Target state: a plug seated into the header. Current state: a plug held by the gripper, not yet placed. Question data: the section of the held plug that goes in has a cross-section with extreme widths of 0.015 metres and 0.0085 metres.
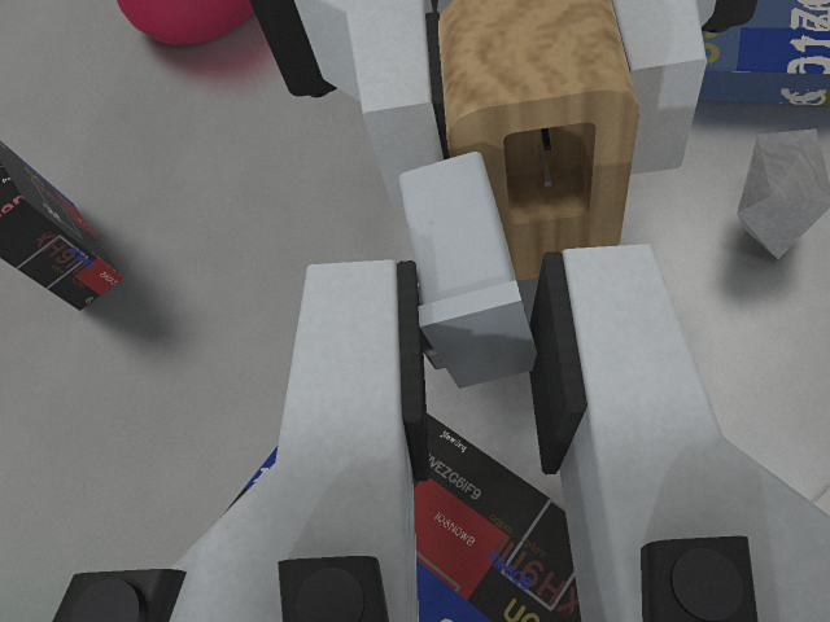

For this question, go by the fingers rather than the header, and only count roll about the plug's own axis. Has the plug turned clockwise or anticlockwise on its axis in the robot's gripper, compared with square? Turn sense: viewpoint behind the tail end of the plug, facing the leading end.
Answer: Anticlockwise

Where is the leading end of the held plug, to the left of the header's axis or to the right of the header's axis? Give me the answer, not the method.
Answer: Left

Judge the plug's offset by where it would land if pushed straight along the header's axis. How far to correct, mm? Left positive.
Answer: -10.3 mm

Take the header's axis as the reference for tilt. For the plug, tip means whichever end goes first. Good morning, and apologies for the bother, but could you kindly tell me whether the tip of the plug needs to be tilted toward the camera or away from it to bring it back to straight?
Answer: Away

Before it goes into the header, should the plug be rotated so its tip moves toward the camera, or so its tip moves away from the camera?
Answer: It should be rotated so its tip moves away from the camera.

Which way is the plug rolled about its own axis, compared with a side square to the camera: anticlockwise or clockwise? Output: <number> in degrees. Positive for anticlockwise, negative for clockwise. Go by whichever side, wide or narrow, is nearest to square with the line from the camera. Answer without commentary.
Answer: 5

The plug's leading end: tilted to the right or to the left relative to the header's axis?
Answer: Left

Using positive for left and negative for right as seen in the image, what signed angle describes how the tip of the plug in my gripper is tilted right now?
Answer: 6°

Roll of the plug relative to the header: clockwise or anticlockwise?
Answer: Anticlockwise

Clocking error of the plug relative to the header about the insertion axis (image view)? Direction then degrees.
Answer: CCW 6 deg

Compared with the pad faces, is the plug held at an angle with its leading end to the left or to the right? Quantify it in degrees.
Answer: Left, 6°

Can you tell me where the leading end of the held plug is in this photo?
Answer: [453, 202]

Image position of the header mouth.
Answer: [549, 177]

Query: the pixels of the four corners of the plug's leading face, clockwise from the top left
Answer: [396, 172], [479, 147], [503, 227], [432, 247]

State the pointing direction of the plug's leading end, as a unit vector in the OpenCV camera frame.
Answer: [-0.15, -0.87, 0.46]

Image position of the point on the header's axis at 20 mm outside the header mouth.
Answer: [577, 347]

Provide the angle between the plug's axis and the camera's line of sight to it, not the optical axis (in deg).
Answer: 54°

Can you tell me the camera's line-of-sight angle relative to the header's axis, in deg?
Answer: 52°

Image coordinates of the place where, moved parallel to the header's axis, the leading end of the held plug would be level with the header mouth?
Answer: [452, 190]
